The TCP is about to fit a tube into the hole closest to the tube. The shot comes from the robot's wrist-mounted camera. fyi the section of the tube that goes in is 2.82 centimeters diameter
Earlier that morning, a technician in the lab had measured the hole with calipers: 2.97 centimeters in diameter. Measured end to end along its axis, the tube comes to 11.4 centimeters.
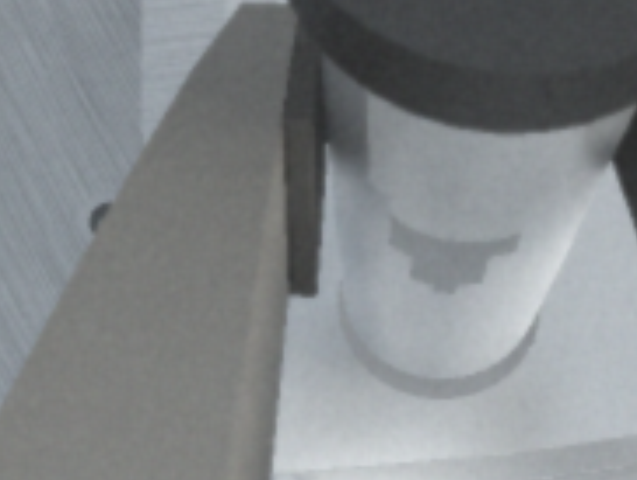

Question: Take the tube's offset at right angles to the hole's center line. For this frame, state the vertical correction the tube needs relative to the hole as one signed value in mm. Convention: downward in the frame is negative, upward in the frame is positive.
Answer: -1.6 mm
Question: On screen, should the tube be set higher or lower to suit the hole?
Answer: lower
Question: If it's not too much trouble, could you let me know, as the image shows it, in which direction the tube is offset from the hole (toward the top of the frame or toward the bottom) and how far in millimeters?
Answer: Toward the top of the frame, 1.6 mm
